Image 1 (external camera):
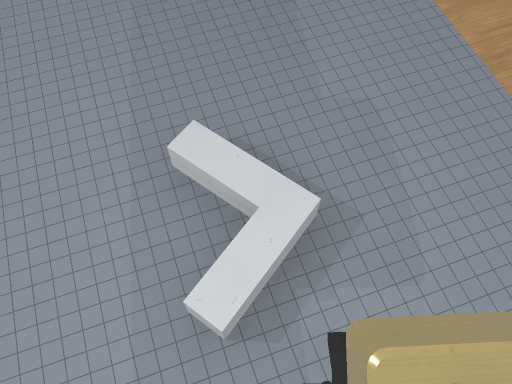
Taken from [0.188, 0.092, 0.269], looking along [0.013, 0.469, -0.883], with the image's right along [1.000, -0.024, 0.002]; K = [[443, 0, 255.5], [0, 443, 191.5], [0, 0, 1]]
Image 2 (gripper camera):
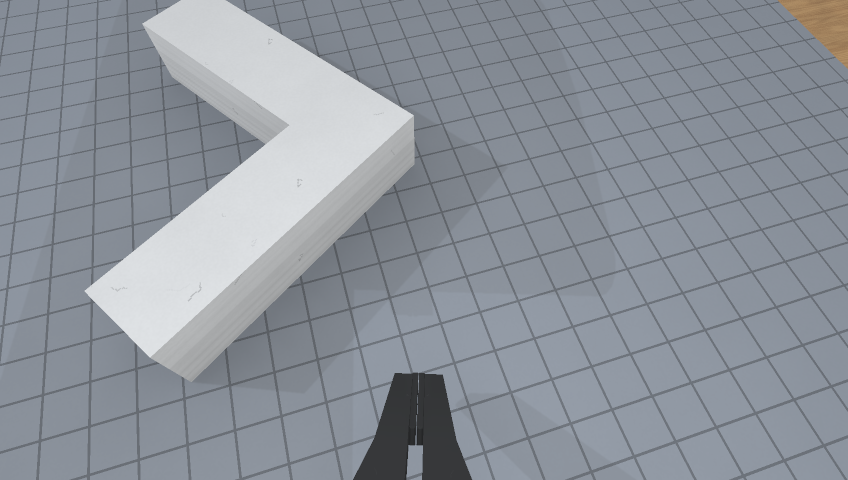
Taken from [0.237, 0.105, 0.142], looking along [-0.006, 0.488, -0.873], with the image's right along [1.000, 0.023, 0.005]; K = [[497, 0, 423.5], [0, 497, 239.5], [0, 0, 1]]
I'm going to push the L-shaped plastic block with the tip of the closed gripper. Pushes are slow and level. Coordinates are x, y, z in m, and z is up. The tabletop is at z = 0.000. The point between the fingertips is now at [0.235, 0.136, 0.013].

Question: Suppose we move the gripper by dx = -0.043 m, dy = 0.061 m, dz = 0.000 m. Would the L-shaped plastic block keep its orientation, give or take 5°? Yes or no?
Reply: Yes

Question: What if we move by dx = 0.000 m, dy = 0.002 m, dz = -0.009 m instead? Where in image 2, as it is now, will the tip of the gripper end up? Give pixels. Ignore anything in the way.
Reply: [419, 379]

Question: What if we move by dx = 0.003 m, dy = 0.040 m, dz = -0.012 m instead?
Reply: [430, 263]

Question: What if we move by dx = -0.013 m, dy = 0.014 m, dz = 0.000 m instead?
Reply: [370, 328]
